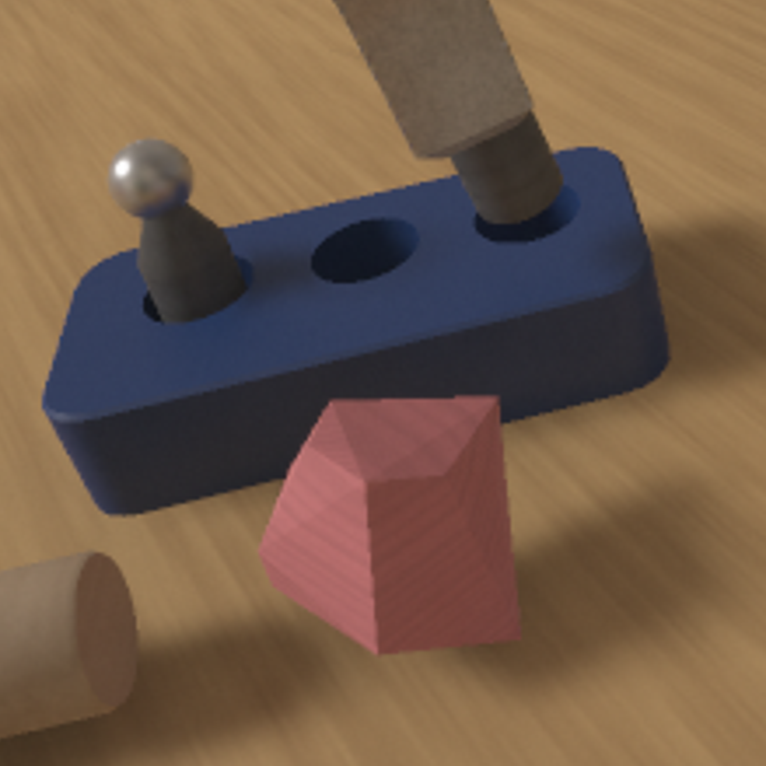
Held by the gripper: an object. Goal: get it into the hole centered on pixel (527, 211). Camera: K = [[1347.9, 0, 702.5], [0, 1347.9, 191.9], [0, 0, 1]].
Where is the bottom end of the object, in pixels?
[521, 194]

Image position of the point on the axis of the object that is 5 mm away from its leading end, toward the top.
[507, 167]

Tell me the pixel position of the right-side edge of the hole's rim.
[579, 198]

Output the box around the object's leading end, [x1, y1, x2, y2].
[481, 166, 560, 223]

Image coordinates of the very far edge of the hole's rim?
[520, 184]

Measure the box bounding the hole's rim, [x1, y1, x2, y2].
[473, 181, 580, 243]

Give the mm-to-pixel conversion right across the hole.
6.7

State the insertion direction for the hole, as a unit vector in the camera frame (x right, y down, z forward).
[0.14, 0.82, 0.55]

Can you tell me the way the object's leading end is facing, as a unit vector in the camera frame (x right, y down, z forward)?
[0.28, 0.73, 0.62]

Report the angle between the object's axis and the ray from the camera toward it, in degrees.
55°

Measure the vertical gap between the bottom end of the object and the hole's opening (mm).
11.8 mm

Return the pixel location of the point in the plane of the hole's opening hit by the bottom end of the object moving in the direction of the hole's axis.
[538, 263]

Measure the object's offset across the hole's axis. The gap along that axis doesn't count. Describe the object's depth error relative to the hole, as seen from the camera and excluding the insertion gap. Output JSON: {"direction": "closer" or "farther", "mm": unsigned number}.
{"direction": "closer", "mm": 14.0}

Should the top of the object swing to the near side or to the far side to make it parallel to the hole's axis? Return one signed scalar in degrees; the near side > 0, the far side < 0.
-4

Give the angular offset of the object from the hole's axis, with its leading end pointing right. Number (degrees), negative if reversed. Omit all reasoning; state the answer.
10

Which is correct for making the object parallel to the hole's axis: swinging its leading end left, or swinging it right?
left

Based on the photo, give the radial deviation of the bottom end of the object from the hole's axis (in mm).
14.0 mm
